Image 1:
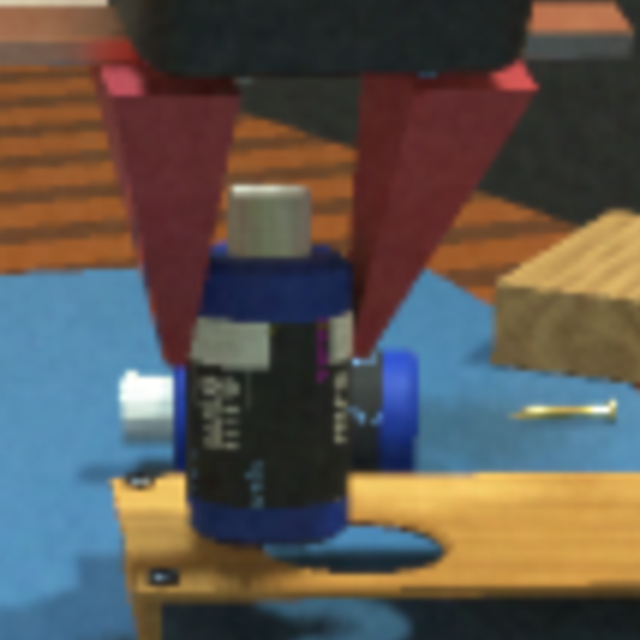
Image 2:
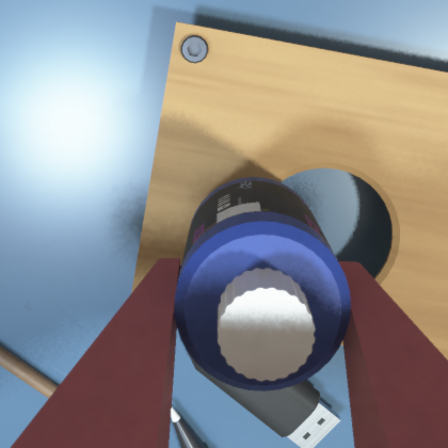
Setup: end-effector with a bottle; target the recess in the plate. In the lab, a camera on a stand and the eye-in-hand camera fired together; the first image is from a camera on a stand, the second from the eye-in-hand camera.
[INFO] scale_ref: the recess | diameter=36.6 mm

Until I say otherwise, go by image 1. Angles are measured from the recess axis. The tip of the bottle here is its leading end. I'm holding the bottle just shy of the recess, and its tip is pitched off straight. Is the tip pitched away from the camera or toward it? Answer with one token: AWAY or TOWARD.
TOWARD
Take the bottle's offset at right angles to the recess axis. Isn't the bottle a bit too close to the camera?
Yes
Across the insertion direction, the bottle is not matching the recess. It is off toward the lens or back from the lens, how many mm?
Toward the lens, 5 mm.
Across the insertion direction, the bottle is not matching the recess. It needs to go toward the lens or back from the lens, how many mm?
Back from the lens, 5 mm.
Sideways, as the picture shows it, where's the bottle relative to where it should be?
Too far left
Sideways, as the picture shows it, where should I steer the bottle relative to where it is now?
Further right
